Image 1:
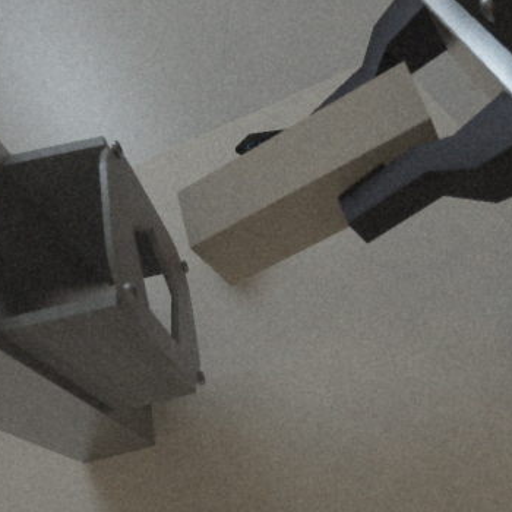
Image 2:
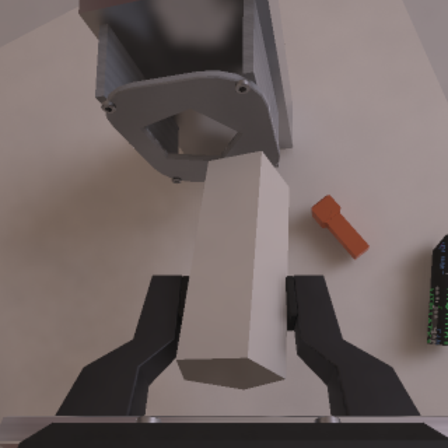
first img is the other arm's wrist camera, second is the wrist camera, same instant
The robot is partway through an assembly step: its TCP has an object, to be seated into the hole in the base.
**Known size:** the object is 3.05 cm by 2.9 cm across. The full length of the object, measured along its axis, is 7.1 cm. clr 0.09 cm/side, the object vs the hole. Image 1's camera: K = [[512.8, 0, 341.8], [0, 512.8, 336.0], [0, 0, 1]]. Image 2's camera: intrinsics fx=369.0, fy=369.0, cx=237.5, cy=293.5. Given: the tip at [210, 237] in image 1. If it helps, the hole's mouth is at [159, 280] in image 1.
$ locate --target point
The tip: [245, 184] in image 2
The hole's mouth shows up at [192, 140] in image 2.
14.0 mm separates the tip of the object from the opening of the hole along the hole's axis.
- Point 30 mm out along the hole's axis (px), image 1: [268, 255]
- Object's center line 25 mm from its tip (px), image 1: [281, 199]
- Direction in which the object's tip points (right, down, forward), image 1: [-0.88, 0.39, 0.26]
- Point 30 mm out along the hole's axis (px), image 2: [190, 221]
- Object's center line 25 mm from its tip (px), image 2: [240, 239]
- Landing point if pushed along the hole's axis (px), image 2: [245, 147]
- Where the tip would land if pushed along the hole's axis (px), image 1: [164, 248]
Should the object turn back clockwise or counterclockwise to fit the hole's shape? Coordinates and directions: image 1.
counterclockwise
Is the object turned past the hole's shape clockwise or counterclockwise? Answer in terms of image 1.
clockwise
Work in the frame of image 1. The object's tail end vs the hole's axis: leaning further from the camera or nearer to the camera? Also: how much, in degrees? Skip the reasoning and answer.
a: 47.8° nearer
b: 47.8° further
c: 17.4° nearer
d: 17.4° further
c
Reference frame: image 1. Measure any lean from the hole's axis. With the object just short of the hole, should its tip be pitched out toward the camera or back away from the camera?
Out toward the camera
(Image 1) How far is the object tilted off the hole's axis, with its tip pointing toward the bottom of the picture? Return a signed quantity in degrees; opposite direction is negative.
13.5
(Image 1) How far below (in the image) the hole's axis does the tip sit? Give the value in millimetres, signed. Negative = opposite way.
-8.5
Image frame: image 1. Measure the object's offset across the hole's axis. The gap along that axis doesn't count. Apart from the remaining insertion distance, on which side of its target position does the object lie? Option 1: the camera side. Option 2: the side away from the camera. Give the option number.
2
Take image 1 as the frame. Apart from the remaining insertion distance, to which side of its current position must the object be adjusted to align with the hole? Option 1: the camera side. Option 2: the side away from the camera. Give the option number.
1
